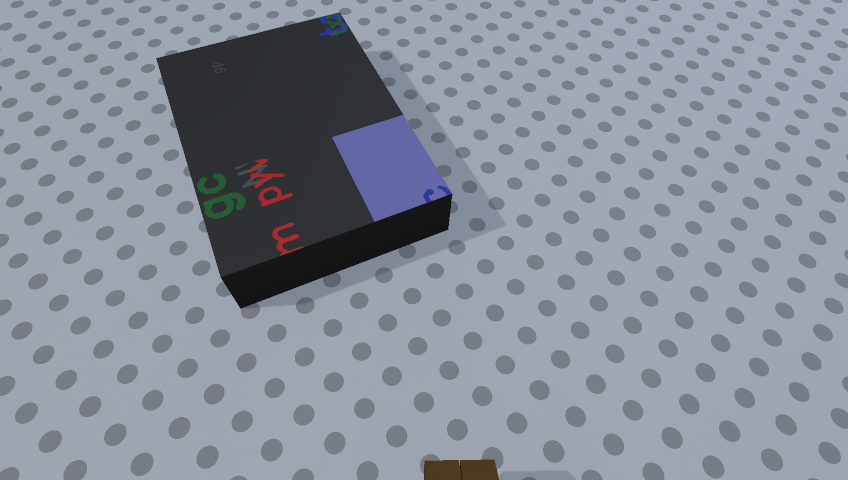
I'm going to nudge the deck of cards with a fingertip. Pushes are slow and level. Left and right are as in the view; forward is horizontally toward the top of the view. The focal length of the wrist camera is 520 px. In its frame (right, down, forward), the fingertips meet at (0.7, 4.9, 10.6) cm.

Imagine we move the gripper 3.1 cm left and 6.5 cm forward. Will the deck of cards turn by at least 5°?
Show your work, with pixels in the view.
The push goes from (457, 479) to (333, 217).
In the view, it goes mostly up.
The center of mass is at (296, 140). Projected to the push's height, it's at (293, 129).
The push's line passes through the center of mass.
Pushing up, through the center of mass, slides it with almost no turn.
Answer: No

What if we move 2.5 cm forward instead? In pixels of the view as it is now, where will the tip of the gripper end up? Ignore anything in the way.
(454, 362)

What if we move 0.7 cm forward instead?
(456, 445)

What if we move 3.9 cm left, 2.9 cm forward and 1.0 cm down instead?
(296, 357)
